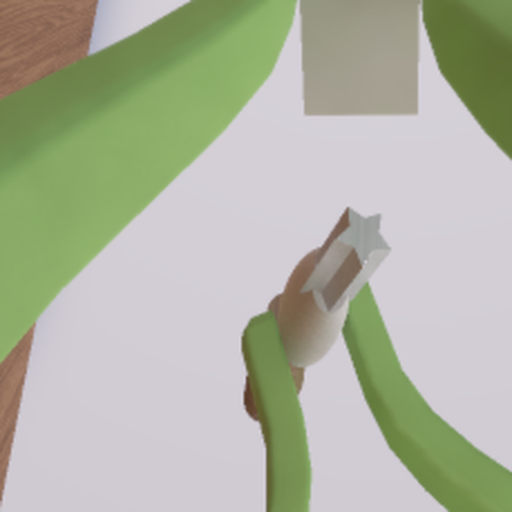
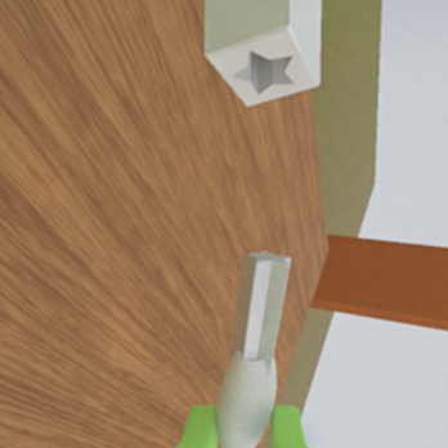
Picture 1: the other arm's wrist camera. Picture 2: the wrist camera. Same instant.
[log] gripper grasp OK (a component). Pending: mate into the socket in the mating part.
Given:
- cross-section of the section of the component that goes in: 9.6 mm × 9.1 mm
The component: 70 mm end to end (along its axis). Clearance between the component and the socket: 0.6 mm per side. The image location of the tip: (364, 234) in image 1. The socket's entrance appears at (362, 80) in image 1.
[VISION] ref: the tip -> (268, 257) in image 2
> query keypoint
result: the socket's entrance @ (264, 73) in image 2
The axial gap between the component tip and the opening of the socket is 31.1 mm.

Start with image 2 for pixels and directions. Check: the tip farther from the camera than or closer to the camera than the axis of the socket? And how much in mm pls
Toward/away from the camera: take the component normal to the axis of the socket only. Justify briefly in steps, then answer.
Image 2: tip at (268, 257), socket at (264, 73)
Image 1: tip at (364, 234), socket at (362, 80)
Let g be the gap along the axis, d the offset away from image 2's camera, and s the offset to the right in image 2
s ≈ 1.1 mm
In image 2 it looks 27.5 mm out along the axis: 0.84 g + 0.54 d = 27.5
In image 1 it looks 23.5 mm out along the axis: 0.81 g - 0.55 d - 0.23 s = 23.5
Solving: g = 31.1 mm, d = 2.6 mm
=> 2.6 mm farther
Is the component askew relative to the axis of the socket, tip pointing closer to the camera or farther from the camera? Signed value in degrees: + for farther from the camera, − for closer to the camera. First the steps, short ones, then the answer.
If it were straight, the component would be seen about 77° from end-on
It's seen about 103° from end-on
Its back end leans 103 - 77 = 26° farther from the camera, so its tip points closer to the camera
=> -26
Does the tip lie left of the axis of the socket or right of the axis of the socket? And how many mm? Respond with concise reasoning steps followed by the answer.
Tip at (268, 257), socket at (264, 73)
Gap along the axis ≈ 31.1 mm
Pushed straight in, it lands at (271, 82)
Its miss has a component of 6.1 px right
Scale that way ≈ 5.59 px/mm
Offset = 6.1 / 5.59 = 1.1 mm
=> 1.1 mm right
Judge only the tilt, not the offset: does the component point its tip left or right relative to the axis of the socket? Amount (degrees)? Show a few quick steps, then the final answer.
Tip at (268, 257)
30 mm back along its center line: (247, 392)
If it were straight, that would be at (266, 416)
The difference has a component of 20.3 px left
At about 4.8 px/mm, that's 20.3 / 4.8 = 4.2 mm
Its back end leans asin(4.2 / 30) = 8° that way, so its tip points right
=> 8° right
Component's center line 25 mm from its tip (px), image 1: (323, 291)
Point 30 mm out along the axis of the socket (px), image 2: (263, 247)
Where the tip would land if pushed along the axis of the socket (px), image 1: (362, 69)
